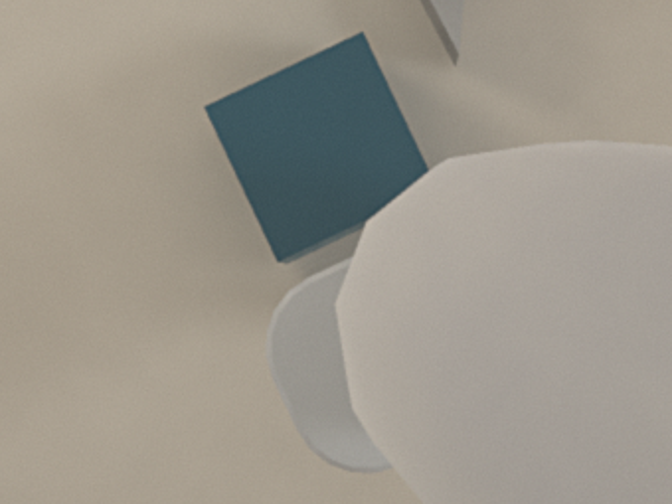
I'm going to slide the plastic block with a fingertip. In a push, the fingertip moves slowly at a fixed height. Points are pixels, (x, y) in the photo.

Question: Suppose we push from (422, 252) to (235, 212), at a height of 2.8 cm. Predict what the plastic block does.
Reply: It slides, and turns clockwise by about 30° (seen from above).
